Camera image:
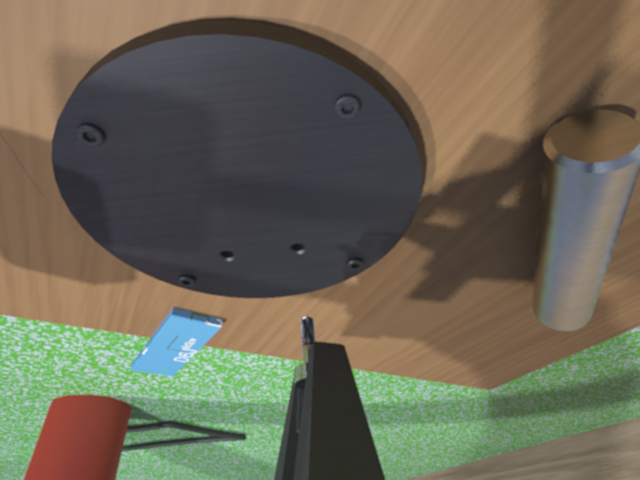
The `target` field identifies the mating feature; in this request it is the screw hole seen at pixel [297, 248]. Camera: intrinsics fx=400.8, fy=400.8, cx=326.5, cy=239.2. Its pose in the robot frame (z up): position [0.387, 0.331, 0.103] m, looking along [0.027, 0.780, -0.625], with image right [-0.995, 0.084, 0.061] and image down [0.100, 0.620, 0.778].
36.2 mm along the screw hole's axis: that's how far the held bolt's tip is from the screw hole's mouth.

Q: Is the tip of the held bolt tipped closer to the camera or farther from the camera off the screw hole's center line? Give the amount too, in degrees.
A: 0 degrees
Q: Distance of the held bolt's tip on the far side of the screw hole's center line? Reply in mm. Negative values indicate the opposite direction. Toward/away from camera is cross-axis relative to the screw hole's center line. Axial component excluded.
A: -13
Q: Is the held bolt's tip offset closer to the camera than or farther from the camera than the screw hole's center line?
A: Closer
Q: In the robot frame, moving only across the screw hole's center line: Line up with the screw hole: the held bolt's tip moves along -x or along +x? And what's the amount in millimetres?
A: 4 mm +x
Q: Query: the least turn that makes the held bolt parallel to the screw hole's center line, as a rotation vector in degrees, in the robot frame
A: [0, 2, 0]
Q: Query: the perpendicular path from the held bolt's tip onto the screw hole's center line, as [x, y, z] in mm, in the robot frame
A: [3.9, 12.4, 0.0]
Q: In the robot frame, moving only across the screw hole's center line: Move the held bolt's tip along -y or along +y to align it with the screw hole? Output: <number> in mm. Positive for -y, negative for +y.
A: -12
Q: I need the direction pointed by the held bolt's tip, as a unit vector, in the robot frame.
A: [0.04, 0.00, -1.00]
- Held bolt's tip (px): (307, 319)
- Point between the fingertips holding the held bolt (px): (317, 358)
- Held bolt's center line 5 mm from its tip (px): (308, 335)
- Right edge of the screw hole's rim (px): (304, 248)
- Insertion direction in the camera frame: [-0.06, -0.78, 0.62]
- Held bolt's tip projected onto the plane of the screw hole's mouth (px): (303, 226)
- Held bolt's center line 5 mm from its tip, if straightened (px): (307, 335)
